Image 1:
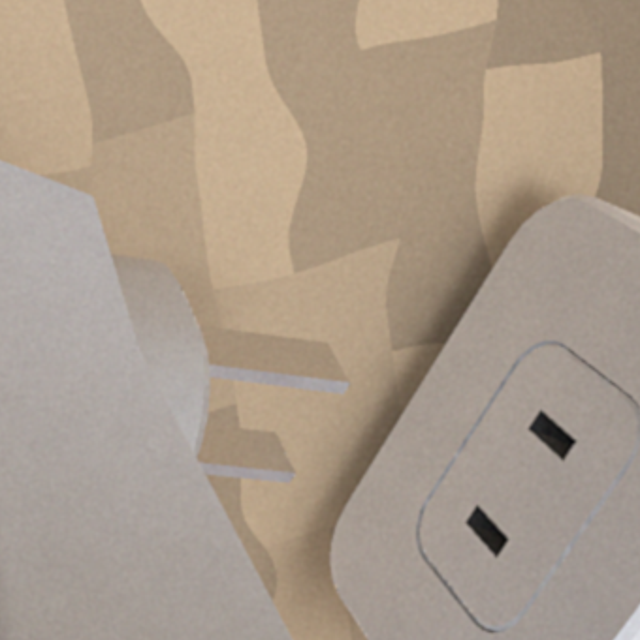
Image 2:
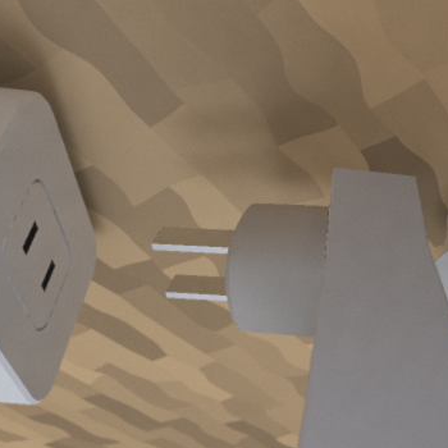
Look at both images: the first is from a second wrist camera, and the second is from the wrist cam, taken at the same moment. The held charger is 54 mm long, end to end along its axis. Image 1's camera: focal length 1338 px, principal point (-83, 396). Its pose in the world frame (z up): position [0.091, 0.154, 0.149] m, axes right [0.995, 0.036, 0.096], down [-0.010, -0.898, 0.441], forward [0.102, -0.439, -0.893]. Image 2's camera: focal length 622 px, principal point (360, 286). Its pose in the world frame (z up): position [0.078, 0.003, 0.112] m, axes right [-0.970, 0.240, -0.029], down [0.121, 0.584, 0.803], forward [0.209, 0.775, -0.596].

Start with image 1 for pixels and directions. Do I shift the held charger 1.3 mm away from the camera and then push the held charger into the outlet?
Not yet. That move goes the wrong way. Swing the held charger's rear end 11° up in the image, pivoting on its tip. Roll it 14° counterclockwise, as seen from its rear end. Move the held charger 1.3 mm towards the camera. Then slide it straight in.
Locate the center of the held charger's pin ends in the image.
(311, 414)
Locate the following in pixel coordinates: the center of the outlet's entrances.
(518, 483)
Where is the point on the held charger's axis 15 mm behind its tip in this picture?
(180, 398)
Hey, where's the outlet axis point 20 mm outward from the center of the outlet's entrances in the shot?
(364, 428)
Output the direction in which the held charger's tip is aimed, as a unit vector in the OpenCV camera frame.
[0.96, 0.11, 0.26]
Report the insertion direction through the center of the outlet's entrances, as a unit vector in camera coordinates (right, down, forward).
[0.92, 0.31, 0.25]
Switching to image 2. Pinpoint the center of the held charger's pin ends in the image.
(163, 262)
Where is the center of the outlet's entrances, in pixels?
(39, 257)
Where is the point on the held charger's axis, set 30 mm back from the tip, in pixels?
(300, 270)
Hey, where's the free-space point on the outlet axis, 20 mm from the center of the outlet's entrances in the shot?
(136, 266)
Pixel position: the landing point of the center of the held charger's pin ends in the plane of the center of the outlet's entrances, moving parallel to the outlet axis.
(40, 251)
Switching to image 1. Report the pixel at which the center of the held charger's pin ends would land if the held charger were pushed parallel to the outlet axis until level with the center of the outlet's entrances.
(509, 485)
